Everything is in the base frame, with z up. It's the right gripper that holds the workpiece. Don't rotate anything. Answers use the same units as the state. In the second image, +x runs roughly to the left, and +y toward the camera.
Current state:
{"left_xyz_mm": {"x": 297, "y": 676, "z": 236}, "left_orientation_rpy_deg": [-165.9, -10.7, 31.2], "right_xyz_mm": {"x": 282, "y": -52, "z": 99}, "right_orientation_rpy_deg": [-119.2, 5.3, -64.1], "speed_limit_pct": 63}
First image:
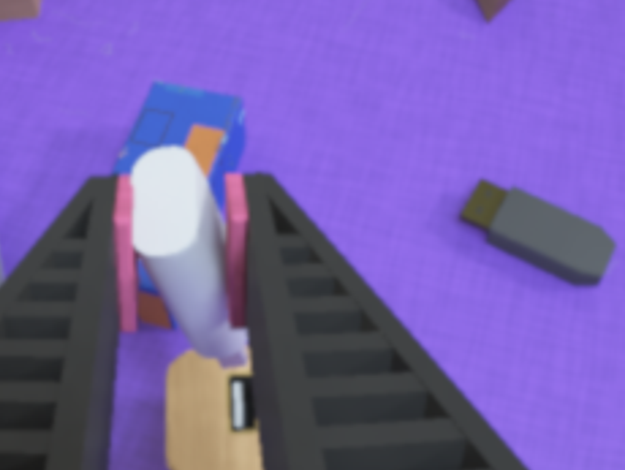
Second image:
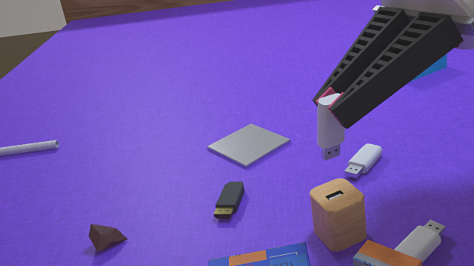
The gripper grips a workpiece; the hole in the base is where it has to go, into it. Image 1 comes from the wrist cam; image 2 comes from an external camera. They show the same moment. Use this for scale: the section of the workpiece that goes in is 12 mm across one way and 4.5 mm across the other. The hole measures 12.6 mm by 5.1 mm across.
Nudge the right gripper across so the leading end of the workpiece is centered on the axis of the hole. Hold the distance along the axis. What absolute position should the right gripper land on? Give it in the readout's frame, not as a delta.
{"x": 282, "y": -52, "z": 99}
